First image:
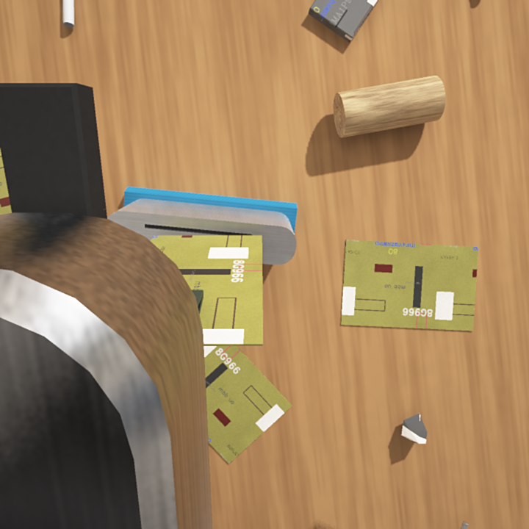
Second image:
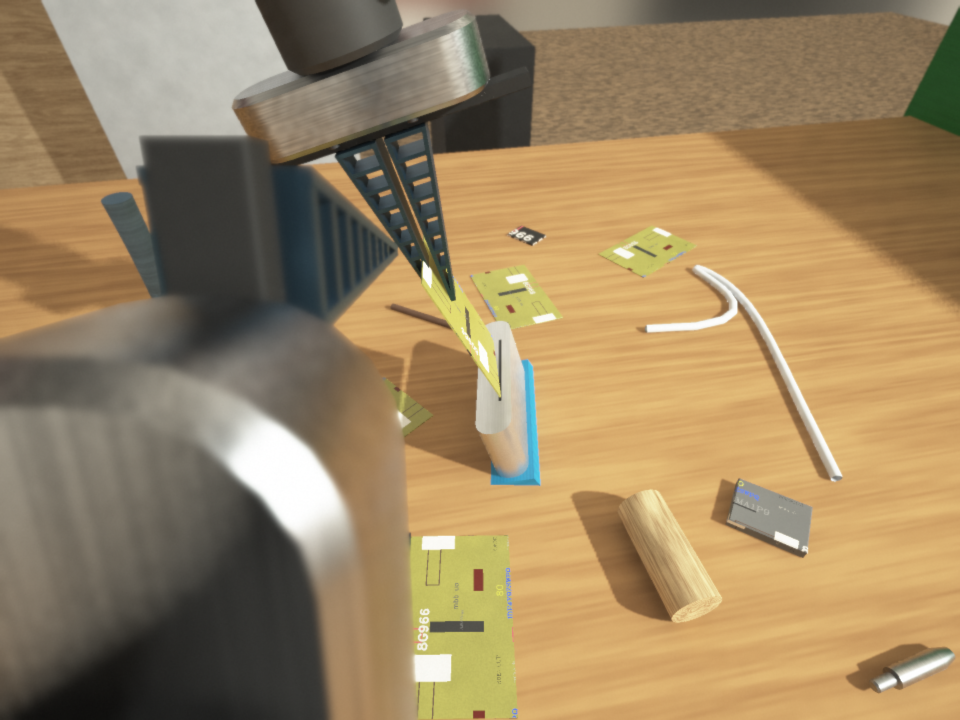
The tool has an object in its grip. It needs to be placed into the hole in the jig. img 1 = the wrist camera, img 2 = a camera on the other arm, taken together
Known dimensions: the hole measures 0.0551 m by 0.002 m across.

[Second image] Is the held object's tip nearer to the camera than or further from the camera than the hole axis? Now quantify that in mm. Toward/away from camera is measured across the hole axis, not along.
5 mm nearer
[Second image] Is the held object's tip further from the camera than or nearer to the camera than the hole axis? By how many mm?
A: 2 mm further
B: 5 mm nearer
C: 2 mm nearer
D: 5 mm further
B
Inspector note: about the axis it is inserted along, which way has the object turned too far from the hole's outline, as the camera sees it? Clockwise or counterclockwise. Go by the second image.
counterclockwise
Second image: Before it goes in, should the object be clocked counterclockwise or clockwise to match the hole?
clockwise
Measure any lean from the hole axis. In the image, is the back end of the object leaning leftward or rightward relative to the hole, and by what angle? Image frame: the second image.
Leftward, 10°
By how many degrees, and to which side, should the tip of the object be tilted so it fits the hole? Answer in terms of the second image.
10° to the left
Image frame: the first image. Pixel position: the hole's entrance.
[198, 231]
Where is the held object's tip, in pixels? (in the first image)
[207, 236]
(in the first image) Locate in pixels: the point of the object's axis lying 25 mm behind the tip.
[201, 258]
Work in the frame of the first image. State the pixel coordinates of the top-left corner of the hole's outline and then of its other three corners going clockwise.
[145, 224], [251, 234], [251, 238], [145, 228]
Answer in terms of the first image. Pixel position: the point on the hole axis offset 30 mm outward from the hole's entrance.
[189, 246]
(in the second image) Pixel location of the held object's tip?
[496, 366]
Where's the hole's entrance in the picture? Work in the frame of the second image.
[500, 368]
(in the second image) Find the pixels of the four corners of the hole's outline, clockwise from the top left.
[498, 340], [501, 339], [501, 400], [498, 400]
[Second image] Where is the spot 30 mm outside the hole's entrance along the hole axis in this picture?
[486, 332]
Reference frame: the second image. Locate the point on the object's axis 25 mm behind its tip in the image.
[477, 337]
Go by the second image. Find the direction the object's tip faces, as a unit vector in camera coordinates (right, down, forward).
[0.45, 0.66, 0.60]
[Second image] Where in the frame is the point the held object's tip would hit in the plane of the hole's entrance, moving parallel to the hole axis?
[499, 374]
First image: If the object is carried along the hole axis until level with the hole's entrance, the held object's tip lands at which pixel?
[209, 232]
